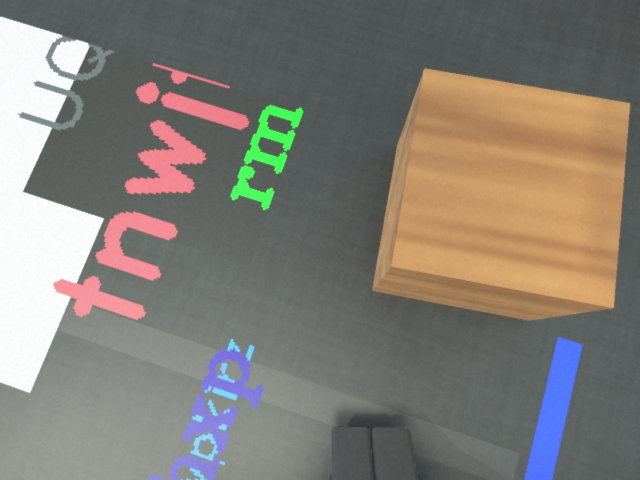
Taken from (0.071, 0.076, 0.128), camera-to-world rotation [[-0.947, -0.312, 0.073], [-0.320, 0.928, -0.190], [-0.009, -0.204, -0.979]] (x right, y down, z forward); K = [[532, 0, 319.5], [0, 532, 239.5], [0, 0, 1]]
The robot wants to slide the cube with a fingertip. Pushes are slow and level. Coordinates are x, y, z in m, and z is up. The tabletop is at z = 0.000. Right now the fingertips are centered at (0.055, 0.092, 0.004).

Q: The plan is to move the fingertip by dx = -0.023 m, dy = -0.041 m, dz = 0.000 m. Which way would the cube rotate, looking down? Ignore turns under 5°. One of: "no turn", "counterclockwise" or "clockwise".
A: counterclockwise

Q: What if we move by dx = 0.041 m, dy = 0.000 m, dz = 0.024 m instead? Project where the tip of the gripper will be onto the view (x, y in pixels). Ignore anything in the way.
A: (163, 388)

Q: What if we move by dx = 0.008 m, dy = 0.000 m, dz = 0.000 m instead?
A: (337, 431)

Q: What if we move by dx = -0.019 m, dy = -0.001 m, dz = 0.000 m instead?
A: (456, 468)

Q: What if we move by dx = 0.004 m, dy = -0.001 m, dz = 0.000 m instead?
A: (352, 432)

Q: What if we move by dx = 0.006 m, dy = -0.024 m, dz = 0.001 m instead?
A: (376, 328)
